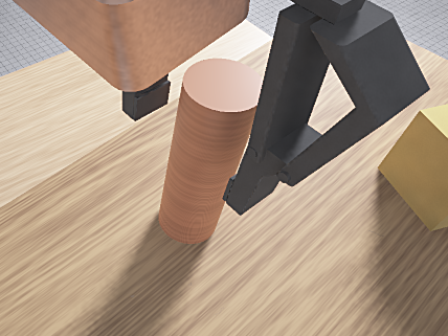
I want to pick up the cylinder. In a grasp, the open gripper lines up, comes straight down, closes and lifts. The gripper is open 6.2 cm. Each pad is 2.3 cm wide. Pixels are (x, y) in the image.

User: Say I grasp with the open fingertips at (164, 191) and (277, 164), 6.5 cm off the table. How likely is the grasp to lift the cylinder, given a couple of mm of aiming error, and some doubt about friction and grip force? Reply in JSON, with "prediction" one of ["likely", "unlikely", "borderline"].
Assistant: {"prediction": "borderline"}
